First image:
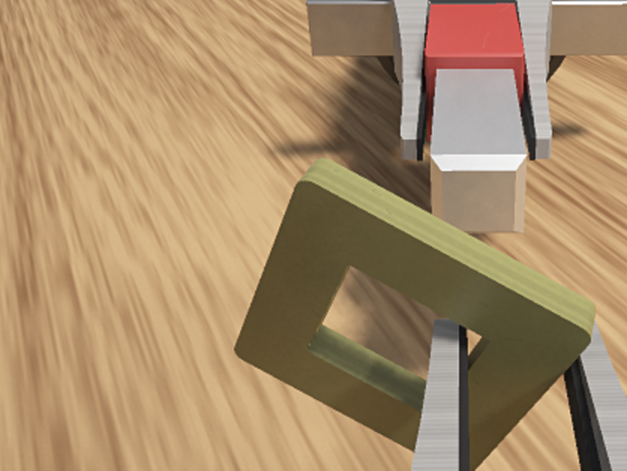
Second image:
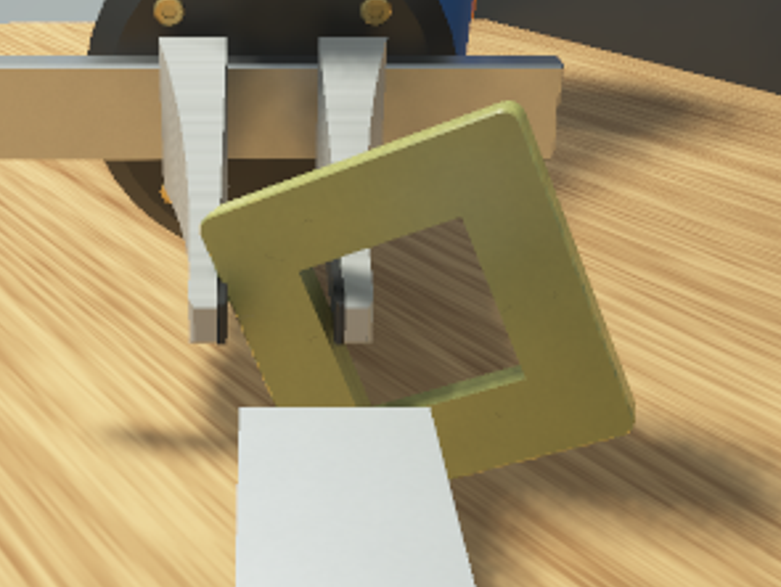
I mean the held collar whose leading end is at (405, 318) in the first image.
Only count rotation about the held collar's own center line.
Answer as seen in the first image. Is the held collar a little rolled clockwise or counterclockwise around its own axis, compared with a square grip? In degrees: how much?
clockwise, 24°

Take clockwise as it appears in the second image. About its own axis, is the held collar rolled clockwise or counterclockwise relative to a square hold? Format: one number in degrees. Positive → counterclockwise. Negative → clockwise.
+24

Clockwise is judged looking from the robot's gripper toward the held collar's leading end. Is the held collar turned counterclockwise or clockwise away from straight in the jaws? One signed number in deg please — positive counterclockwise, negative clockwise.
-24

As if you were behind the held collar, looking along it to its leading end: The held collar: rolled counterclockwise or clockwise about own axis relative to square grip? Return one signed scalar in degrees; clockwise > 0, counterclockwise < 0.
+24
